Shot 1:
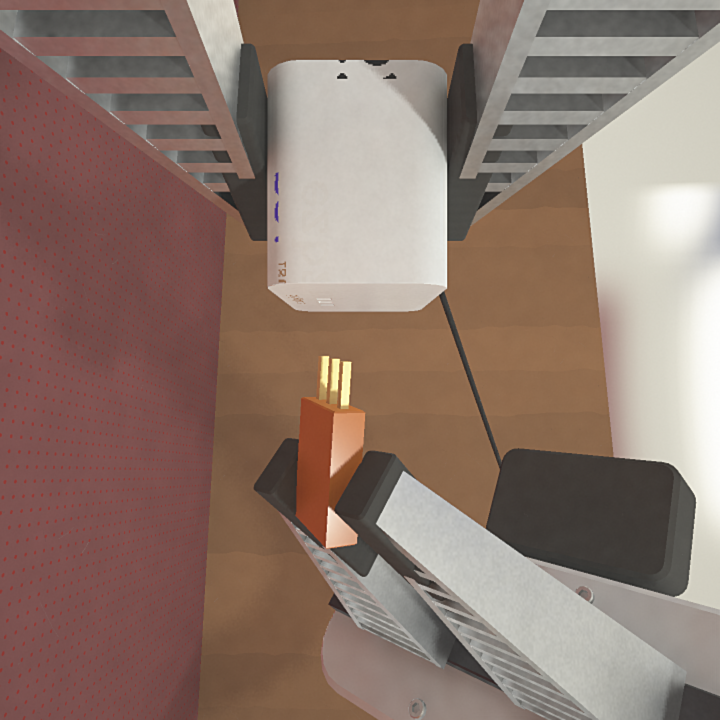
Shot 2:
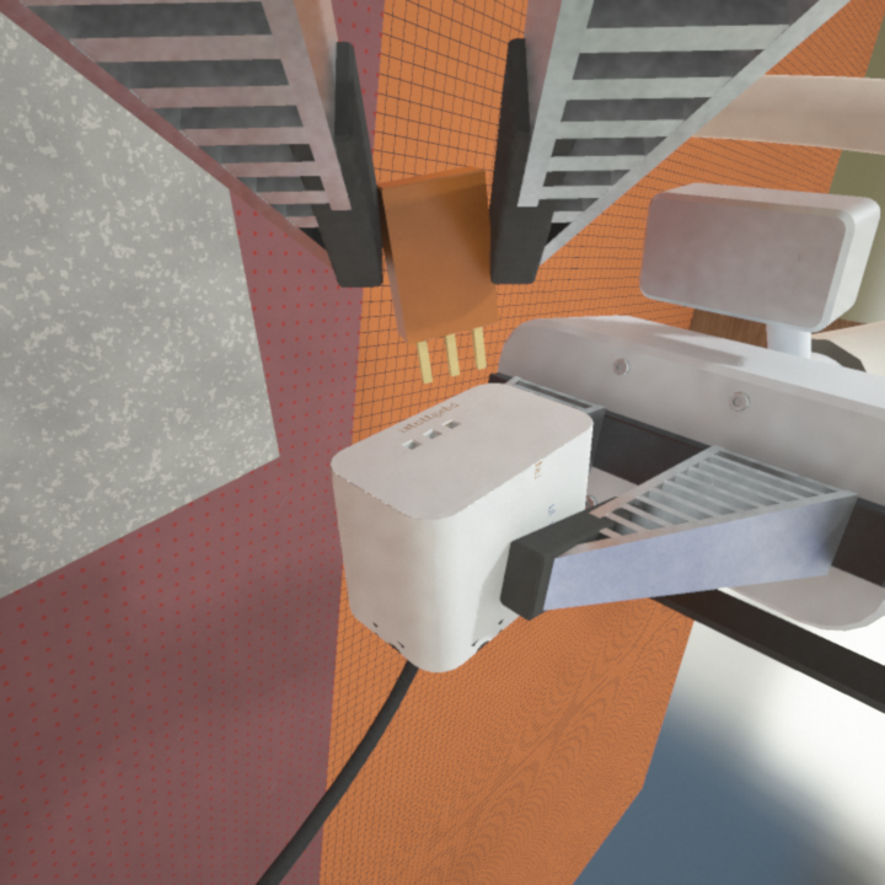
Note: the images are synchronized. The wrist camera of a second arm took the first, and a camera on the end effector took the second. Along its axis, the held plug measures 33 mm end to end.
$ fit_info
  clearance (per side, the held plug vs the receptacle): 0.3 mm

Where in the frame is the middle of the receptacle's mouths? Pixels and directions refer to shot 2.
(432, 433)
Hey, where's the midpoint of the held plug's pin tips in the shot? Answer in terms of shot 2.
(454, 374)
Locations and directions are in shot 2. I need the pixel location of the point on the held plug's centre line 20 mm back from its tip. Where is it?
(439, 261)
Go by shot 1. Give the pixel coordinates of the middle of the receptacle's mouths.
(326, 302)
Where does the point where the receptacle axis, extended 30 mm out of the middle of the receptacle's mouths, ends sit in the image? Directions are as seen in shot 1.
(326, 455)
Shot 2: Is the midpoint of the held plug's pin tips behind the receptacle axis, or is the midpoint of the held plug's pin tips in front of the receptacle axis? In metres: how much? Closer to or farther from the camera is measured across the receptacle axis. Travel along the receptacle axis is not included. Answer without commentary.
0.0017 m behind
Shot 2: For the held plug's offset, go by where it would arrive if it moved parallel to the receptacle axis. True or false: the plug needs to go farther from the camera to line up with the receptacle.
False
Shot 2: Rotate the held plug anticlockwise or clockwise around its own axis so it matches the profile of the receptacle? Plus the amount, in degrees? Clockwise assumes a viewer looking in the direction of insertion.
26.7 degrees anticlockwise
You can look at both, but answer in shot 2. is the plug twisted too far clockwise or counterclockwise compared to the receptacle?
clockwise
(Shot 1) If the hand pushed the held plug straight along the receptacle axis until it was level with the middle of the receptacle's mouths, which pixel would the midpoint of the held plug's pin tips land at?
(334, 299)
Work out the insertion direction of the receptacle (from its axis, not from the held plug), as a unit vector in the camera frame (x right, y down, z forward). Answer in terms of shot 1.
[0.00, -1.00, 0.00]
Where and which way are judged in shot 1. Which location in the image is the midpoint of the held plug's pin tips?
(334, 358)
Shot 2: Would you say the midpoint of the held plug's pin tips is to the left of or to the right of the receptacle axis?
right
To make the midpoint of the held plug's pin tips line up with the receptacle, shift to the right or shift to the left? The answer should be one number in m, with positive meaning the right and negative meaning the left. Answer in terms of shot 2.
-0.0043
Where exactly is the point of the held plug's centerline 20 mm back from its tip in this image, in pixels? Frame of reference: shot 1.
(327, 463)
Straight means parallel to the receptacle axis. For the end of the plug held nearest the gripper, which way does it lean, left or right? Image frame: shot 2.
left
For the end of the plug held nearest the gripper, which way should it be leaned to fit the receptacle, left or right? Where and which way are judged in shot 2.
right
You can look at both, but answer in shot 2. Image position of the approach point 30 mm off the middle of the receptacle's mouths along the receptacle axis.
(425, 270)
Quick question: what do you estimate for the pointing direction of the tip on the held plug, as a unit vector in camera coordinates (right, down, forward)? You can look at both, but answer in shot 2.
[0.13, 0.85, 0.50]
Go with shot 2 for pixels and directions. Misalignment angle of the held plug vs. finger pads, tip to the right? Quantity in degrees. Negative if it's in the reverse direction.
6.5
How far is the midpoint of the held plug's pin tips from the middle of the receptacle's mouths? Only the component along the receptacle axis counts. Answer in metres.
0.0110 m
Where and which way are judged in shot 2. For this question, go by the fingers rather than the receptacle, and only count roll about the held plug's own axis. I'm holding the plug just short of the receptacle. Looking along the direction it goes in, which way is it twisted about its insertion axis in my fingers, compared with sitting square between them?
Counterclockwise
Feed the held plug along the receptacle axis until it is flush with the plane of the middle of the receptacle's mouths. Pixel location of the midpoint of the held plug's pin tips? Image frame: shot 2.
(455, 428)
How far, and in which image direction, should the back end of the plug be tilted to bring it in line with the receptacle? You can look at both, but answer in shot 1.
3.4° to the right
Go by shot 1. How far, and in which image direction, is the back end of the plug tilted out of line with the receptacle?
3.4° to the left
